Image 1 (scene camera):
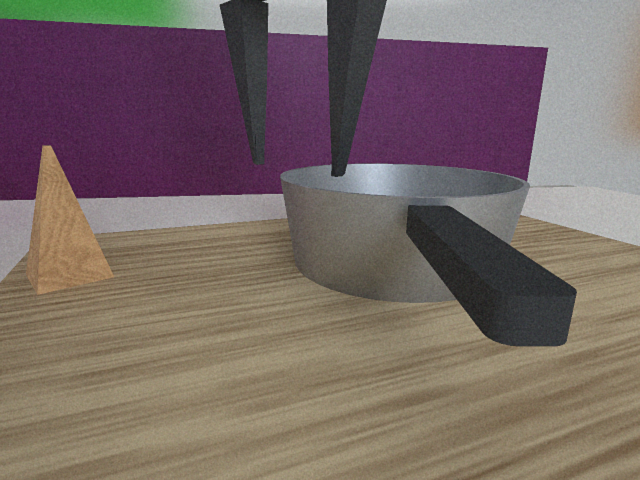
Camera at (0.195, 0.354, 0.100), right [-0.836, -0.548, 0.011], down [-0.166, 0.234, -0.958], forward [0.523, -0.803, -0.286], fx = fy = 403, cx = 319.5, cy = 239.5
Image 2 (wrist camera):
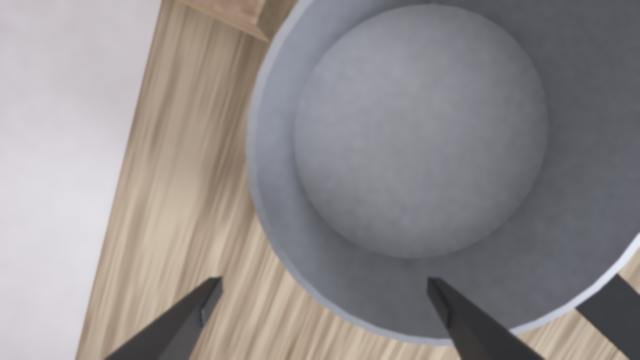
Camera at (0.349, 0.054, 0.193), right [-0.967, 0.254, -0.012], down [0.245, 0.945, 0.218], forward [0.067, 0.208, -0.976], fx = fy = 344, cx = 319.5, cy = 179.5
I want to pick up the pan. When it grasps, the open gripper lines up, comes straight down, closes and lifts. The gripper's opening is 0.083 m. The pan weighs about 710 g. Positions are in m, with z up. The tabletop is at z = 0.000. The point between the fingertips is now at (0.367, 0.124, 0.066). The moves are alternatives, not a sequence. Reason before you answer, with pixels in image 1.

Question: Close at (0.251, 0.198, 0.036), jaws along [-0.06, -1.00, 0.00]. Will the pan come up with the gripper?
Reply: Open fingertips: (357, 310) and (442, 252)
Their height above the table: 0.036 m
Way in: a finger hits the pan at (443, 197).
Answer: No.

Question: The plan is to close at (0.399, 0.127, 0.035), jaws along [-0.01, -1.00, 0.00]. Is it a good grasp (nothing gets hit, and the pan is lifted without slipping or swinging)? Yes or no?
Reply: Open fingertips: (217, 216) and (292, 198)
Their height above the table: 0.035 m
Way in: clear.
Between the pads: nothing. They close 0.009 m to the side of it.
Answer: No

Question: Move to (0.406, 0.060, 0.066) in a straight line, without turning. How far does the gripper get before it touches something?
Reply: Path of the gripper's tip: (294, 169) to (302, 159)
Height above the table: 0.066 m to 0.066 m
Nothing is in the way.
Answer: All the way

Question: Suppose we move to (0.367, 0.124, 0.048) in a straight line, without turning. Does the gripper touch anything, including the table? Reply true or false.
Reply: Path of the gripper's tip: (294, 169) to (294, 194)
Height above the table: 0.066 m to 0.048 m
Nothing is in the way.
Answer: false

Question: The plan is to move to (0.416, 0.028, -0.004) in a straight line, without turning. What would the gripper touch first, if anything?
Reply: Path of the gripper's tip: (294, 169) to (313, 226)
Height above the table: 0.066 m to -0.004 m
After 0.103 m, a finger hits the pan at (344, 226).
Answer: The pan
